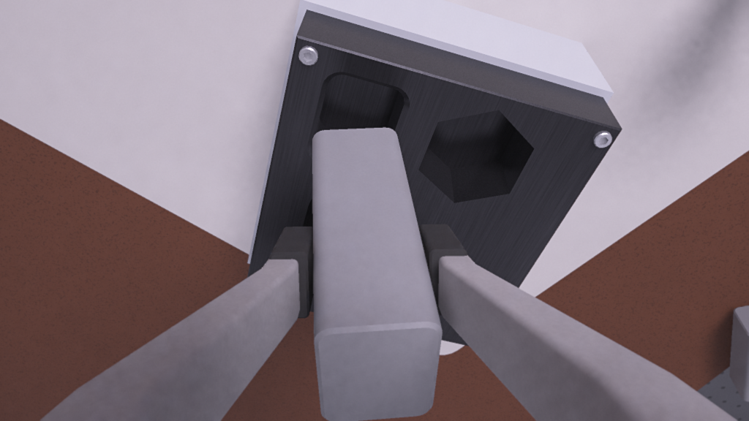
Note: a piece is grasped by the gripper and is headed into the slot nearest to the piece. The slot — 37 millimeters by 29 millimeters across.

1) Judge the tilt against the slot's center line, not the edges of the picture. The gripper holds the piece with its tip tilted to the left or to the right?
The tip is tilted to the left.

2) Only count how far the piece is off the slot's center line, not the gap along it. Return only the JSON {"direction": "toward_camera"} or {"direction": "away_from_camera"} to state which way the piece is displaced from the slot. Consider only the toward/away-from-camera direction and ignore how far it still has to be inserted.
{"direction": "toward_camera"}

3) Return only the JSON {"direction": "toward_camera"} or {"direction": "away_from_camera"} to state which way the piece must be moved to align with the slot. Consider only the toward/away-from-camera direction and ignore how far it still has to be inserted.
{"direction": "away_from_camera"}

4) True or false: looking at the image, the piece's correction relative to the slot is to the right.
False

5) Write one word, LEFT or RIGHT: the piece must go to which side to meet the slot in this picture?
LEFT

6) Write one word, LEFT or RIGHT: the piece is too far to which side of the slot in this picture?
RIGHT

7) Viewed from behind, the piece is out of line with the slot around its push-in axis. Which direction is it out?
Counterclockwise

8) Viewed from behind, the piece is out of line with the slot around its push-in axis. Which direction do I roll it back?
Clockwise

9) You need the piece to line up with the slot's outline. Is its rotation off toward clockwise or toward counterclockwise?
It's off toward counterclockwise.
